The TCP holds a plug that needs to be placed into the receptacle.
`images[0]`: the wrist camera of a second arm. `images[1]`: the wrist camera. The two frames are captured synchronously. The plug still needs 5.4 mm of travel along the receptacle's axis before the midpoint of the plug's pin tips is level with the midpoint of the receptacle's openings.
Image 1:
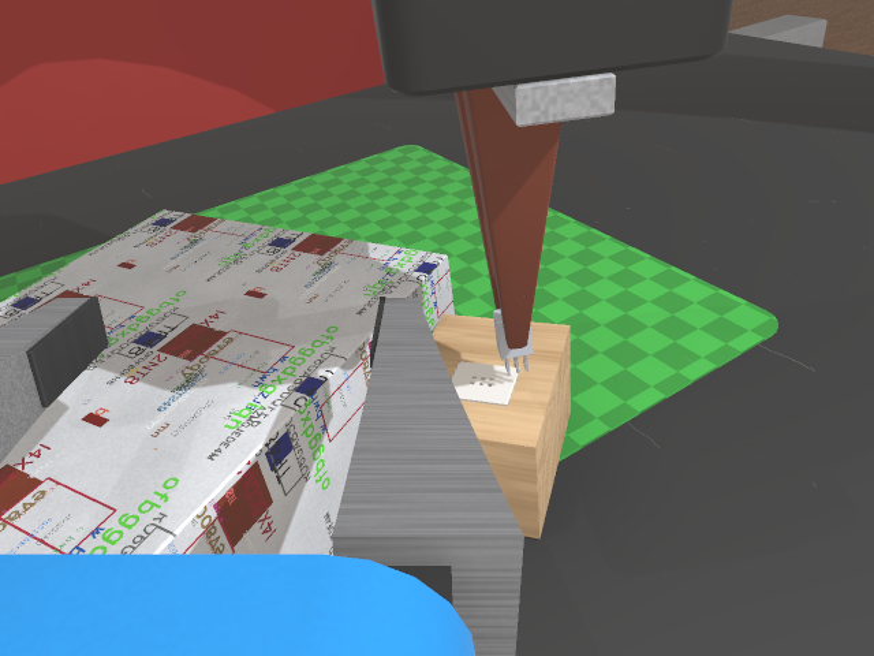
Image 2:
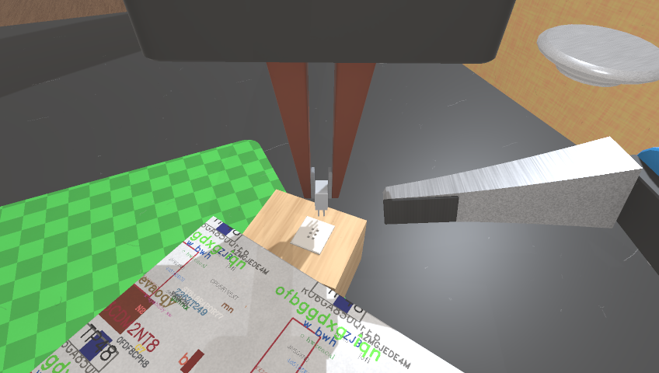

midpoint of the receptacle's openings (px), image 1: (482, 380)
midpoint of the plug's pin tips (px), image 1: (517, 369)
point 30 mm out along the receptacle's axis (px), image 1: (473, 291)
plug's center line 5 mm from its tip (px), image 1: (515, 355)
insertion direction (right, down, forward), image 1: [0.12, 0.82, 0.57]
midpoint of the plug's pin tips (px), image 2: (321, 211)
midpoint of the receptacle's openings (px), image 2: (312, 233)
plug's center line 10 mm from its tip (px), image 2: (321, 199)
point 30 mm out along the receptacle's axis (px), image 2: (311, 192)
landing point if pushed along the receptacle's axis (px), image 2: (321, 218)
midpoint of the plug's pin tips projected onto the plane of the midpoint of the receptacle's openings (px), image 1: (518, 384)
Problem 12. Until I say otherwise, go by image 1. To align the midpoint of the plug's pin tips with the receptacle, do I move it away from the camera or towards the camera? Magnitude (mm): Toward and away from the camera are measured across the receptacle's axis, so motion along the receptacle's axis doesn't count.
2.8 mm away
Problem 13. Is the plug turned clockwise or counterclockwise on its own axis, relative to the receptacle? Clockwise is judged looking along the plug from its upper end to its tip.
counterclockwise
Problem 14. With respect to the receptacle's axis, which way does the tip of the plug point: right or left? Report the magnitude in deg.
2° right
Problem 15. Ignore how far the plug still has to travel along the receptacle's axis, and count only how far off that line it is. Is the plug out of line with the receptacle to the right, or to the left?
right
